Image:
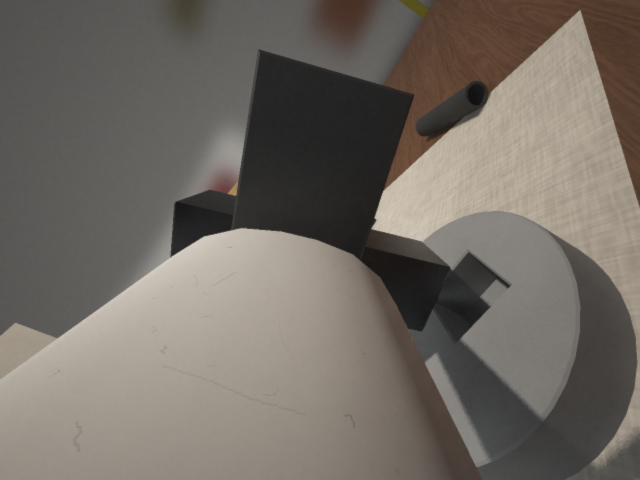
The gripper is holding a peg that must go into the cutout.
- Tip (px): [423, 283]
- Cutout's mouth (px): [461, 292]
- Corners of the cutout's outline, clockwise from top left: [467, 251], [508, 284], [455, 341], [427, 298]
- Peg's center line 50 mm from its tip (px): [328, 261]
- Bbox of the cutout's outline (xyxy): [427, 251, 508, 341]
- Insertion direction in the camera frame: [0.88, 0.45, 0.17]
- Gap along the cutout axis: 18.1 mm
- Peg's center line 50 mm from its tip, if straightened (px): [338, 238]
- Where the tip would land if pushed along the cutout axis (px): [452, 298]
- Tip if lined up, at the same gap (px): [432, 277]

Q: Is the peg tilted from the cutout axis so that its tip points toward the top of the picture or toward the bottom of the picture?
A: Up

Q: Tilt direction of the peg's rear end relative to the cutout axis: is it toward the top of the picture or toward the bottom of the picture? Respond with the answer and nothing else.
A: Down

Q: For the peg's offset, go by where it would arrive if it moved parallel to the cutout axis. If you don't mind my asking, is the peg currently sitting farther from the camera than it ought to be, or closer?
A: farther

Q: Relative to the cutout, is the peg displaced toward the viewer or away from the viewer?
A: Away from the viewer

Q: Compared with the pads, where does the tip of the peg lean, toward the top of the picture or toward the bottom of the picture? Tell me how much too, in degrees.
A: 0 degrees

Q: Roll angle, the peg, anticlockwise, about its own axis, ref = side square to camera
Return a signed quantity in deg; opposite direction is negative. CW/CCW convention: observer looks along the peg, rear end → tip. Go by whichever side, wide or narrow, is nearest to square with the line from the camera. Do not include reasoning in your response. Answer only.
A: -22

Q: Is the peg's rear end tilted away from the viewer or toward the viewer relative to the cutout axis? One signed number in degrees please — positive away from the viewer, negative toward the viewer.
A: 4

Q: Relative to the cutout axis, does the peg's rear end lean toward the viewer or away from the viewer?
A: Away

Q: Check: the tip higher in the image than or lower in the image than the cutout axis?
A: Lower
